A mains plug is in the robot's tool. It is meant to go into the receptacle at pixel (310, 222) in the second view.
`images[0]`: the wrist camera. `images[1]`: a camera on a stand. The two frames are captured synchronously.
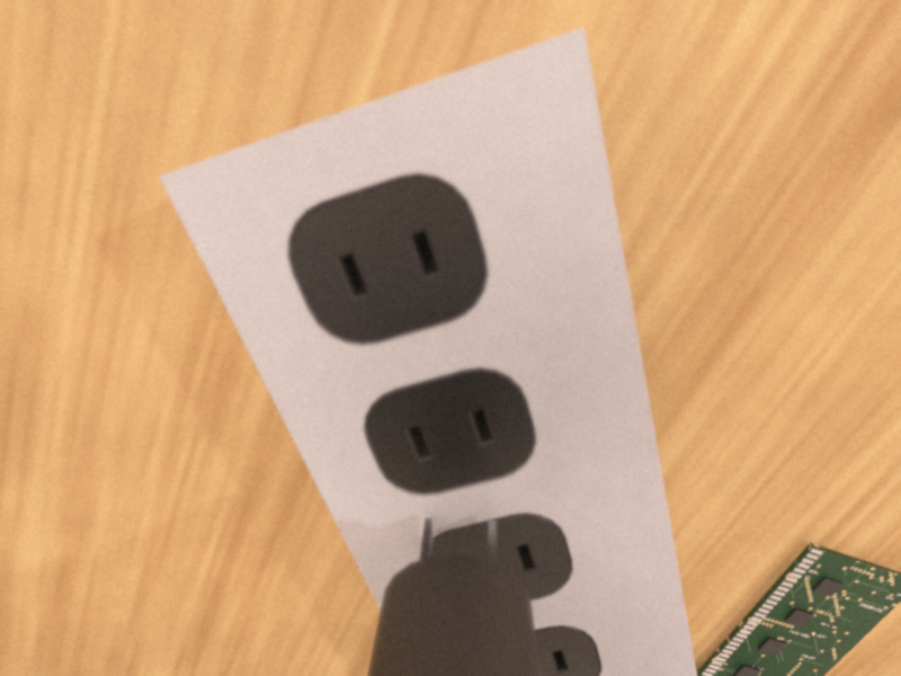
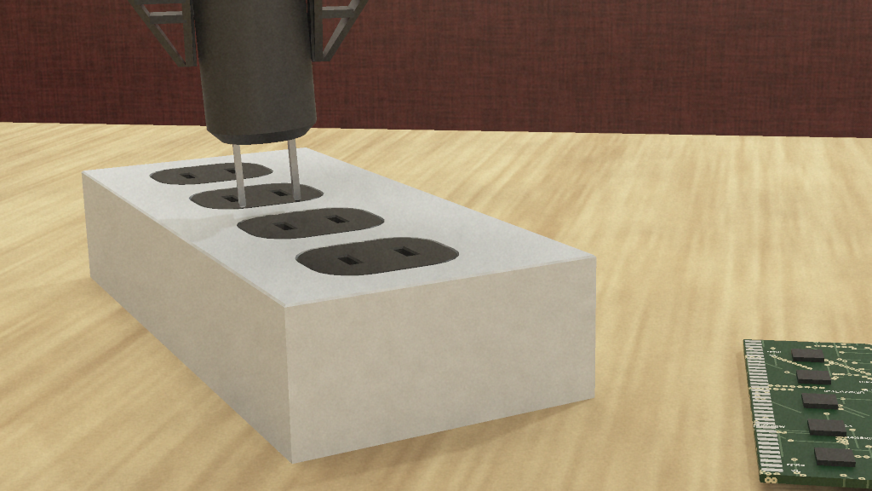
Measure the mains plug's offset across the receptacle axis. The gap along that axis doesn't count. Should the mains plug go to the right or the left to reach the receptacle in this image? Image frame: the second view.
The right

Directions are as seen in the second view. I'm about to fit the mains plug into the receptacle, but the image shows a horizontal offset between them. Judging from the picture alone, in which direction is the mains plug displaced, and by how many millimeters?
Left, 9 mm.

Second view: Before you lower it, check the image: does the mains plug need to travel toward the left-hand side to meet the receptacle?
No

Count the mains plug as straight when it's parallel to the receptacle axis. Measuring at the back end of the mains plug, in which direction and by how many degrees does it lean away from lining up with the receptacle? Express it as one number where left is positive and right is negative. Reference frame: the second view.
+3°

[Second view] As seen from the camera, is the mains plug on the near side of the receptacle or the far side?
far
